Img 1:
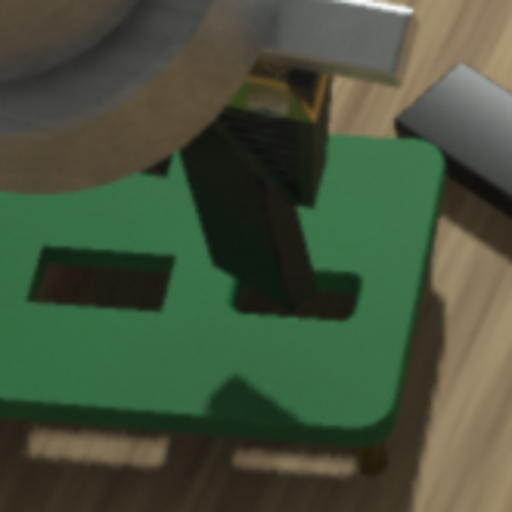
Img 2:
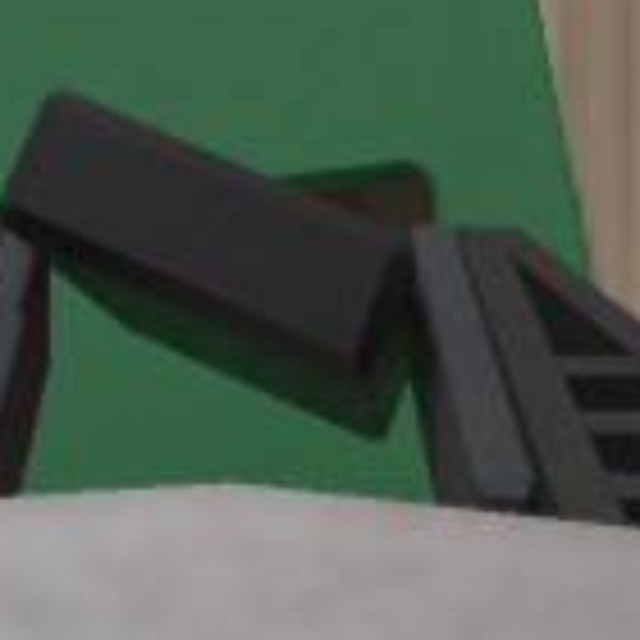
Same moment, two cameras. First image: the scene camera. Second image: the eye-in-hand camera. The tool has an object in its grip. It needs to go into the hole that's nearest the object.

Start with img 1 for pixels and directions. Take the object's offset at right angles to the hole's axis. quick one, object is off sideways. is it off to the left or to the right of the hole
to the left
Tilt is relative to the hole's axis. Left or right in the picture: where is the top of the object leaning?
Left
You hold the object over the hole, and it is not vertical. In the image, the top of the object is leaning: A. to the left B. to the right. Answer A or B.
A
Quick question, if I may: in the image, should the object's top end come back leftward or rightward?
It should come back 2° rightward.
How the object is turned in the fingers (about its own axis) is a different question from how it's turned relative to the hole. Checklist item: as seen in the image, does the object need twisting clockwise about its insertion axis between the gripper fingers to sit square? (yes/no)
No
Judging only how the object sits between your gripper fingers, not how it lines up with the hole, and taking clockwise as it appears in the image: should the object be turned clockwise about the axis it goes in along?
No
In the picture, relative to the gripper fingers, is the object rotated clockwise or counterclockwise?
It's rotated clockwise.
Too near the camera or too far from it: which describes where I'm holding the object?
Too near the camera.
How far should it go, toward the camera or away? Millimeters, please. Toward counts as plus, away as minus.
-4.9 mm
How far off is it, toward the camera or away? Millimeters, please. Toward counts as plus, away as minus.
+4.9 mm
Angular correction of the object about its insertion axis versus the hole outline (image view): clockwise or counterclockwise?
counterclockwise
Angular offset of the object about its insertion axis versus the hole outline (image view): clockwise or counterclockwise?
clockwise
